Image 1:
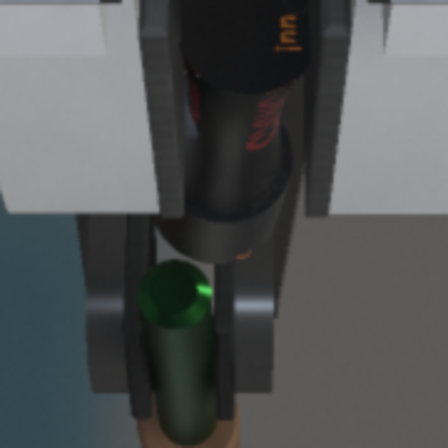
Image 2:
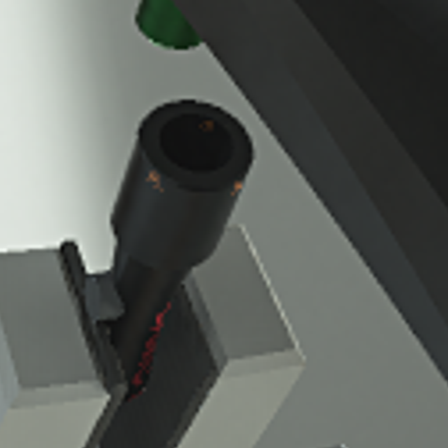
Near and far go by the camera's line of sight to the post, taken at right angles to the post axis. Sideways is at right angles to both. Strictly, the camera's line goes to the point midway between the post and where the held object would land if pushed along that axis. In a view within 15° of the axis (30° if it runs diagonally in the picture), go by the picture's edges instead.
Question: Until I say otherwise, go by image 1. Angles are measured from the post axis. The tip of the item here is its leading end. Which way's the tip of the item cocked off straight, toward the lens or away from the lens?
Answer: Away
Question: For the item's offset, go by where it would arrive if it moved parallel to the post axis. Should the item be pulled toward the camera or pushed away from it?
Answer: pulled
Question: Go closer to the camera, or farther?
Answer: Closer.
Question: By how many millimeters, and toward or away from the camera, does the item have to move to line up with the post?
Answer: 4.5 mm toward the camera.
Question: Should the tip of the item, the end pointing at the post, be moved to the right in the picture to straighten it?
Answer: Yes
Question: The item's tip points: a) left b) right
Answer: a
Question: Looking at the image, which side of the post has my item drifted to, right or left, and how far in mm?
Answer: Right, 4.1 mm
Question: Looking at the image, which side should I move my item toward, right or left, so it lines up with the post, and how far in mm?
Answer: Left, 4.1 mm
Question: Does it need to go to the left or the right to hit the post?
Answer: left
